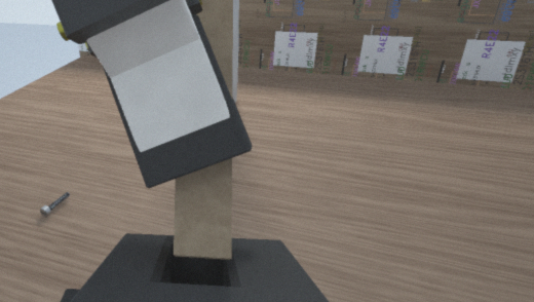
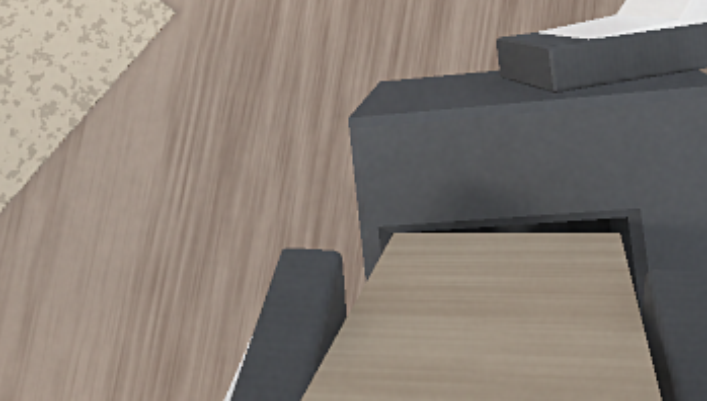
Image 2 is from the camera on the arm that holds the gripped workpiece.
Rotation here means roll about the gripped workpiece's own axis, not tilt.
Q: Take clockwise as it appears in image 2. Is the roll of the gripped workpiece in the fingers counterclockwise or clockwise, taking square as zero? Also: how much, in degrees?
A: counterclockwise, 5 degrees
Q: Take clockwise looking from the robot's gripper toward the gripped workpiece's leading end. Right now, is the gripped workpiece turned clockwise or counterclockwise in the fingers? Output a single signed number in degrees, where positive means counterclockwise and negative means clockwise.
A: +5
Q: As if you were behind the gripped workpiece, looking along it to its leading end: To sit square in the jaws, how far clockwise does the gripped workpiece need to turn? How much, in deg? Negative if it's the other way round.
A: +5
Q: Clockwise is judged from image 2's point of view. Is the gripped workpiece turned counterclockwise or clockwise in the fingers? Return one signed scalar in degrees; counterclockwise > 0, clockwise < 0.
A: +5
